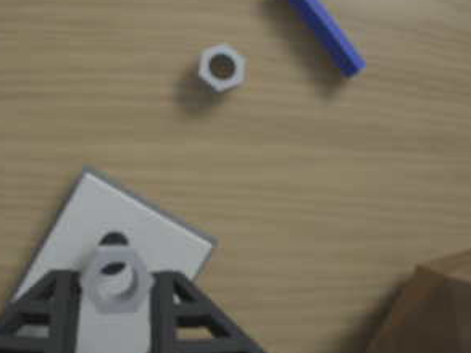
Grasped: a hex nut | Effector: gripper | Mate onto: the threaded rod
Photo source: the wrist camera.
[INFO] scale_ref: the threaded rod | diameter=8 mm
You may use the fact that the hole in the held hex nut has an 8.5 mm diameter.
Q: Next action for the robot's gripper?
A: Tilt the hex nut's tail end 11 deg left, pivoting on its leading end. Shift the hex nut 0.8 mm left and 3.2 mm up in the image. Then slide it straight on.
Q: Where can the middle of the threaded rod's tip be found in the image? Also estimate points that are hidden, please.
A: [109, 258]
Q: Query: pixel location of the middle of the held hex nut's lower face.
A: [112, 275]
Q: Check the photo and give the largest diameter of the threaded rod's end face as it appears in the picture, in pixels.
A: 35 px
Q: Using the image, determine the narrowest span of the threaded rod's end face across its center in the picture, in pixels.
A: 34 px
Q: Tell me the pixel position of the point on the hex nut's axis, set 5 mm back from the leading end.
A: [116, 280]
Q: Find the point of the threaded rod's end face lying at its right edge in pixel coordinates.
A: [127, 258]
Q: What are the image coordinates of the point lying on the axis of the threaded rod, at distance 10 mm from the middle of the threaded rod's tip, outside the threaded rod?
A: [106, 267]
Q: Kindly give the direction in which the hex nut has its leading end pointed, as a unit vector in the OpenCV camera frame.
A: [-0.19, 0.07, 0.98]
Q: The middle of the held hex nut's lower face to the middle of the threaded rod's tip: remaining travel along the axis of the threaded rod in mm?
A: Can't tell exactly from nearly end-on: about 0 to 10 mm. A look from the side would settle it.
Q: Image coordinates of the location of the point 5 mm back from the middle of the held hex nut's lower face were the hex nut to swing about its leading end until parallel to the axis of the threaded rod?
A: [111, 280]
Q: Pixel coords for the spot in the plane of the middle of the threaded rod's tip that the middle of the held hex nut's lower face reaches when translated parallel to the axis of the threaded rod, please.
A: [113, 273]
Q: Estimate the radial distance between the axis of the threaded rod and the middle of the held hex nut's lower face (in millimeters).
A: 3.2 mm
